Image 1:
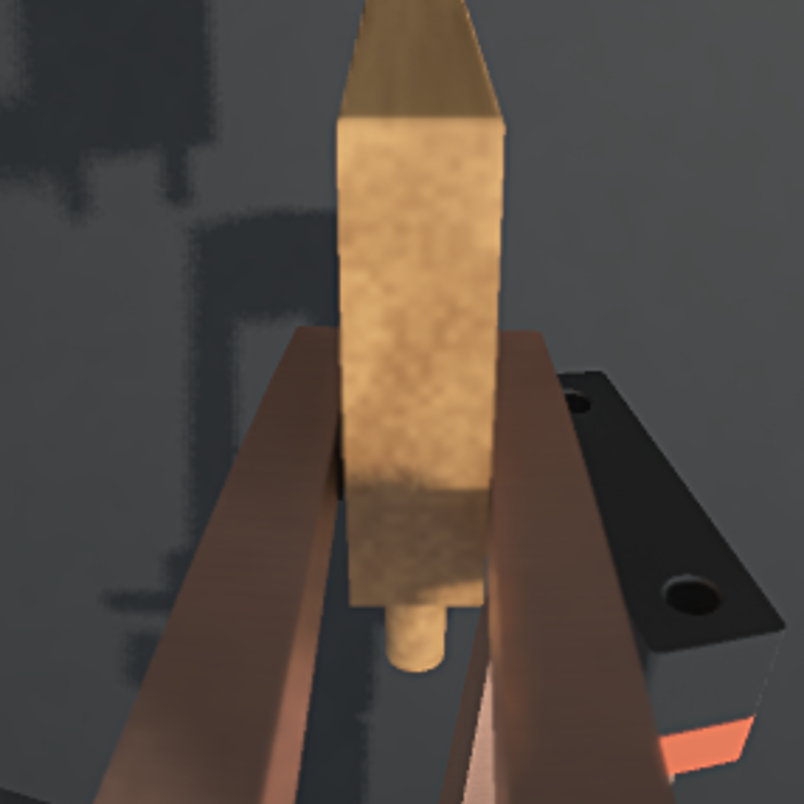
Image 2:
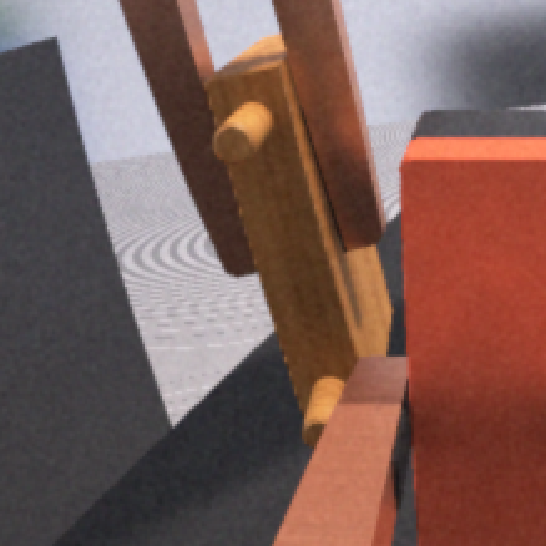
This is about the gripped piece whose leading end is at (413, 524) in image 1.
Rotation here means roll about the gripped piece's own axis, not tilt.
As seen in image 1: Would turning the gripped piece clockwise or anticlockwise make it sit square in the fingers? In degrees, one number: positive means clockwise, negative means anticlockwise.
2
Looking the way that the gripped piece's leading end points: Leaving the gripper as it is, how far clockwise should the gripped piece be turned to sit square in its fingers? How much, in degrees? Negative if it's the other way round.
2
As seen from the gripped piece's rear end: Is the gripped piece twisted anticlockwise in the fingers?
Yes
